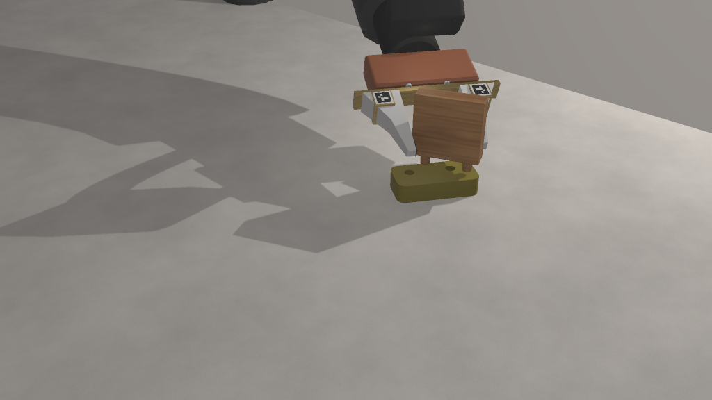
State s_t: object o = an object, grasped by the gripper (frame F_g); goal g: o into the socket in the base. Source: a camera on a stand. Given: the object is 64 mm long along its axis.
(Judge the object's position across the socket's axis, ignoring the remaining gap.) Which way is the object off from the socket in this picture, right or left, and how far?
Right, 12.6 mm
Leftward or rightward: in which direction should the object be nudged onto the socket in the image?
Leftward
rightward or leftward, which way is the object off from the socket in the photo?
rightward
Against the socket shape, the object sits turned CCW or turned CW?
CW
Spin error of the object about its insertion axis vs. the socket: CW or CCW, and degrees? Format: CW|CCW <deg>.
CW 31
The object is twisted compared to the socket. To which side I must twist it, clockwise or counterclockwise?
Counterclockwise
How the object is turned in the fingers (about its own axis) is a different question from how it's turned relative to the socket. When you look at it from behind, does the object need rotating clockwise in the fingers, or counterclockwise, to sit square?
counterclockwise
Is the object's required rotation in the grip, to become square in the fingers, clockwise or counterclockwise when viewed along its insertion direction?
Counterclockwise
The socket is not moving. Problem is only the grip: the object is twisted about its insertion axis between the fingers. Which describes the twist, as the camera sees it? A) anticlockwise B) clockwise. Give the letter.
B
